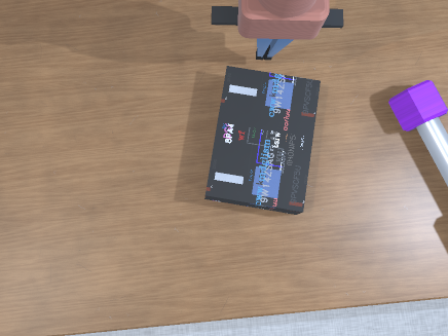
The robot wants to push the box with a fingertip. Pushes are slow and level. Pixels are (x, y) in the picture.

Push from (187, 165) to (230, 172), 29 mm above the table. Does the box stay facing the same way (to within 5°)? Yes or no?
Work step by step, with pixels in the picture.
In the picture, it goes mostly right.
The center of mass is at (261, 140).
The push's line passes below the center of mass.
Pushing right, below the center of mass, turns it counterclockwise.
Answer: No
